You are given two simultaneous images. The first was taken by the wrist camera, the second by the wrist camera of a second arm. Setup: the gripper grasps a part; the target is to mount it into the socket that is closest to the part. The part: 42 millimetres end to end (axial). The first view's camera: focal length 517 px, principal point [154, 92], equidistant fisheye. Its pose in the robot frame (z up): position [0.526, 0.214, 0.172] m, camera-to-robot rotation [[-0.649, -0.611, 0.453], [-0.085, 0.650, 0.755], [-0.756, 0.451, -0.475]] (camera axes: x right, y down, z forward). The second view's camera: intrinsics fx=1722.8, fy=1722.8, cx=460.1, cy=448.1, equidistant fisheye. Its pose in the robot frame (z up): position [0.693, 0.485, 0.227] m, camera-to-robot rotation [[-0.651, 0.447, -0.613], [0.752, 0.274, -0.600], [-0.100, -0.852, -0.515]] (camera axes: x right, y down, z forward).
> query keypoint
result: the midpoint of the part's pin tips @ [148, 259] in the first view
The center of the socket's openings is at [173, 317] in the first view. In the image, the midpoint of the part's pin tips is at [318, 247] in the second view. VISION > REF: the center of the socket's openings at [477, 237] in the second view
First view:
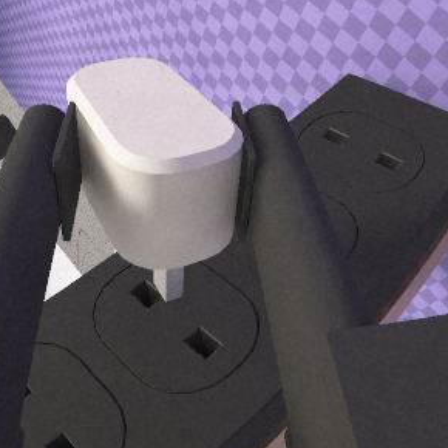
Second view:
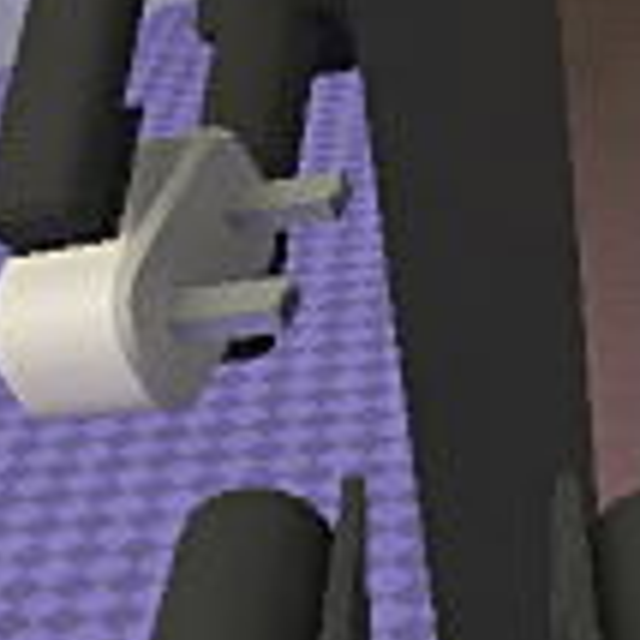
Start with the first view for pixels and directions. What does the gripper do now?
Tilt the part's tail end 10 degrees left and 5 degrees to the near side, pivoting on its leading end. Roll it 16 degrees counterclockwise, as seen from its tail end. Move the part 2 mm right and 5 mm to the near side. Then slide it straight in.
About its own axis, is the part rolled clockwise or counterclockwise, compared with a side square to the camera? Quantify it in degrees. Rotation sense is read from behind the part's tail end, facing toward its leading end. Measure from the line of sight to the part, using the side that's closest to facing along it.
23 degrees counterclockwise
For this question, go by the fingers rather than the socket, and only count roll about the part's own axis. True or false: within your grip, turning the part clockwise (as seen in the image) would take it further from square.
False
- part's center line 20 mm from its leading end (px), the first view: [147, 193]
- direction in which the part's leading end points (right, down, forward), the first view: [0.00, 0.89, 0.45]
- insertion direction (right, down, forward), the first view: [0.16, 0.83, 0.54]
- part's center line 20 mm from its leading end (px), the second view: [193, 265]
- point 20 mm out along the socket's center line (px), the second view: [336, 230]
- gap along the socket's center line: 20 mm
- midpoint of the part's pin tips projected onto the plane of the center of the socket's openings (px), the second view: [464, 255]
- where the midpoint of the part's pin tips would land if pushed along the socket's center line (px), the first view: [160, 305]
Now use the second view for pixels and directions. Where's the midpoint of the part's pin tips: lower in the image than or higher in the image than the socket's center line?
lower
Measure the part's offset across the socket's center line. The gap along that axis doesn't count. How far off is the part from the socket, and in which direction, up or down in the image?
2 mm down
